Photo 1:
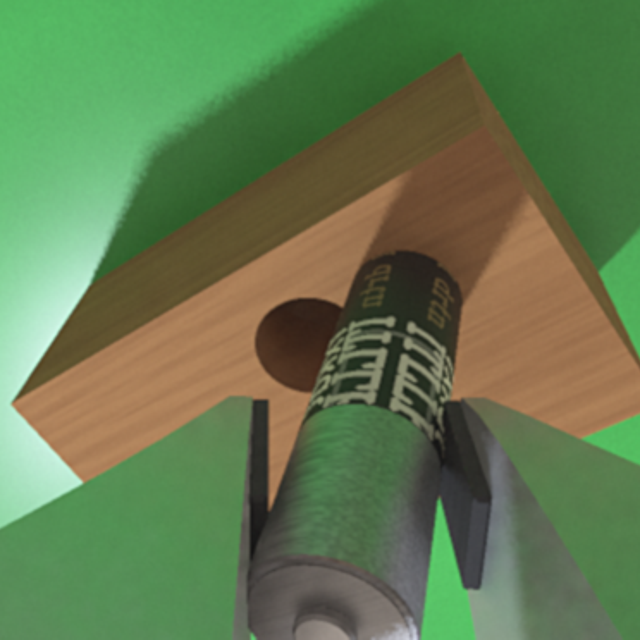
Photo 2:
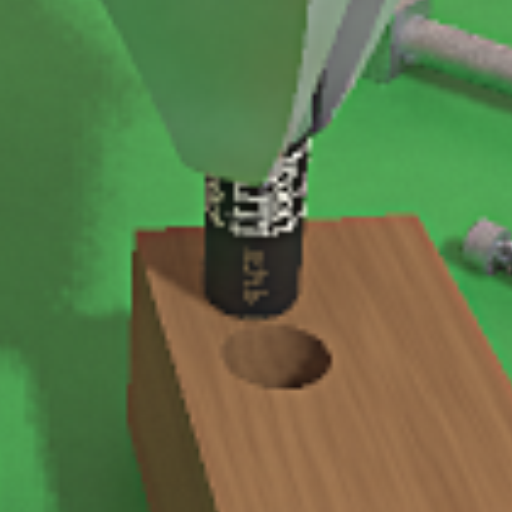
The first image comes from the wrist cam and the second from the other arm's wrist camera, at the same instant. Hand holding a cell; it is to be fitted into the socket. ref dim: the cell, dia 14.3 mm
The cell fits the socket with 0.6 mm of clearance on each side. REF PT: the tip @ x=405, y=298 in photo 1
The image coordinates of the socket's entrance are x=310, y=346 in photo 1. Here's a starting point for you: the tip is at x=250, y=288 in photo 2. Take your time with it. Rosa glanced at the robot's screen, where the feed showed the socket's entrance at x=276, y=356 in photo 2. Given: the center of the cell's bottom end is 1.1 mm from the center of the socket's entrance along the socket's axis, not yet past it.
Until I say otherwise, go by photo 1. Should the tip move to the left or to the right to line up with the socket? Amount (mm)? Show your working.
Tip at x=405, y=298, socket at x=310, y=346
Gap along the axis ≈ 1.1 mm
Pushed straight in, it lands at x=405, y=293
Its miss has a component of 91.6 px to the right
Scale that way ≈ 7.59 px/mm
Offset = 91.6 / 7.59 = 12.1 mm
Answer: left, 12.1 mm
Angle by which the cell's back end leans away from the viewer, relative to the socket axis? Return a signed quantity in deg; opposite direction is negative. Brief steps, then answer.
If it were straight, the cell would be seen about 30° from end-on
It's seen about 32° from end-on
Its back end leans 32 - 30 = 2° away from the viewer, so its tip points toward the viewer
Answer: 2
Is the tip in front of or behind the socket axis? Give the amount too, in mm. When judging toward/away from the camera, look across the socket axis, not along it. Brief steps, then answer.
Photo 1: tip at x=405, y=298, socket at x=310, y=346
Photo 2: tip at x=250, y=288, socket at x=276, y=356
Let g be the gap along the axis, d the offset away from photo 1's camera, and s the offset to the right in photo 1
s ≈ 12.1 mm
In photo 1 it looks -8.1 mm out along the axis: 0.55 g + 0.83 d - 0.08 s = -8.1
In photo 2 it looks 9.3 mm out along the axis: 0.81 g - 0.2 d + 0.55 s = 9.3
Solving: g = 1.0 mm, d = -9.2 mm
Answer: in front, 9.2 mm
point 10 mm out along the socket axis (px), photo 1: x=304, y=390
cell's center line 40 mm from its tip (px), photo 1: x=349, y=530
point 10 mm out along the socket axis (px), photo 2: x=281, y=296
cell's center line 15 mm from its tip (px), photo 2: x=254, y=210
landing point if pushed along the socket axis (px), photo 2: x=250, y=295
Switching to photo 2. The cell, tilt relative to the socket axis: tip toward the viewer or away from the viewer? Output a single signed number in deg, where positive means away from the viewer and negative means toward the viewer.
8
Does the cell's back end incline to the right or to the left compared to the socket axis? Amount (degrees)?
left, 1°
